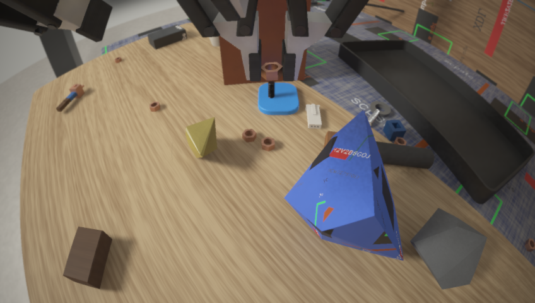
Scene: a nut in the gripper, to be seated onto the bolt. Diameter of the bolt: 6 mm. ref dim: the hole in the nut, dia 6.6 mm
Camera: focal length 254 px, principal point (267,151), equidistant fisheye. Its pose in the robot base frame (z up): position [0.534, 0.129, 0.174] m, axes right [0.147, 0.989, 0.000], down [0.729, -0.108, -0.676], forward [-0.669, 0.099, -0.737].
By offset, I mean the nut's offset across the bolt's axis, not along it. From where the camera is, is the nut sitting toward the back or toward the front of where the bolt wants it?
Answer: front

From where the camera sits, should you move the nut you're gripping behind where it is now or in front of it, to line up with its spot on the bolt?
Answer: Behind

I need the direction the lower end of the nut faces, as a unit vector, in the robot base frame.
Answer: [0.01, 0.07, -1.00]

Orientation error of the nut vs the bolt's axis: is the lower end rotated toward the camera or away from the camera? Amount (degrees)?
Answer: 0 degrees

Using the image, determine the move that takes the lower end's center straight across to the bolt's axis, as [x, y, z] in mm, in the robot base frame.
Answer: [-77.1, 12.6, 0.0]
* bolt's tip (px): (271,82)
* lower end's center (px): (272,75)
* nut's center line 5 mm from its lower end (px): (271,67)
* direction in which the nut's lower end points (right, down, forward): [0.07, 0.67, 0.74]
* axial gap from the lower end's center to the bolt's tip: 52.8 mm
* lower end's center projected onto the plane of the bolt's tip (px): (271,147)
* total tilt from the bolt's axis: 4 degrees
